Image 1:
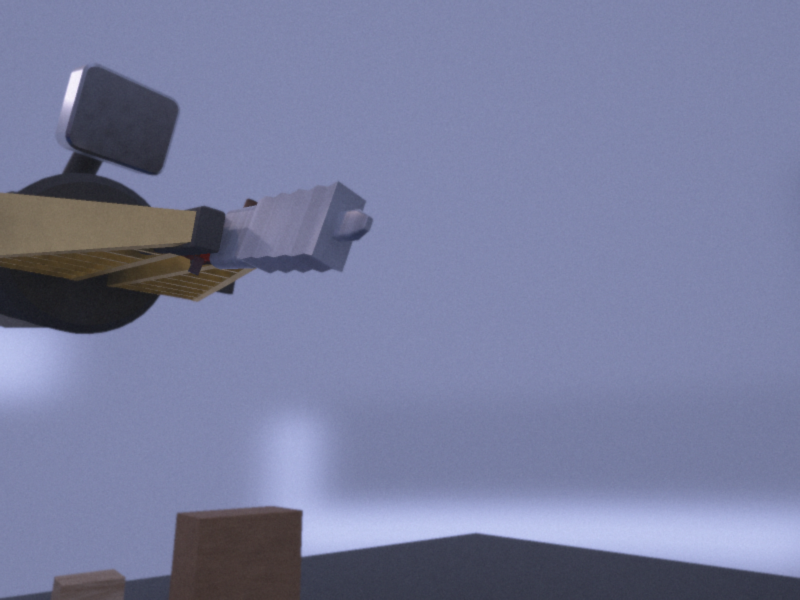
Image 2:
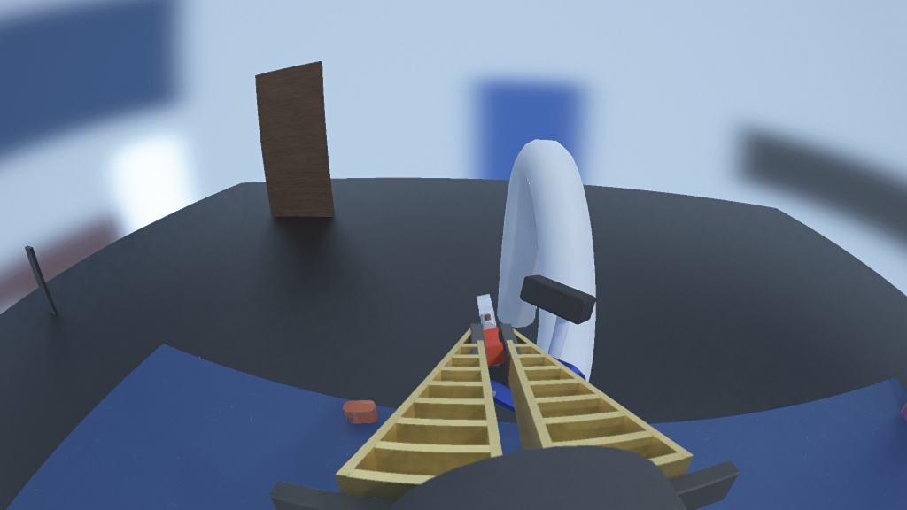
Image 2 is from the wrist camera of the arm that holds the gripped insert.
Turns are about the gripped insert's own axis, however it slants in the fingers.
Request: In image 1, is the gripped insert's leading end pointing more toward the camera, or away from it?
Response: Toward
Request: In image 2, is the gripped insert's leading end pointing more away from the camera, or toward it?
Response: Away
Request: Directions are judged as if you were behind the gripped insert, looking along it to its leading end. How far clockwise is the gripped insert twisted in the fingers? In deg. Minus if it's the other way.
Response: -12
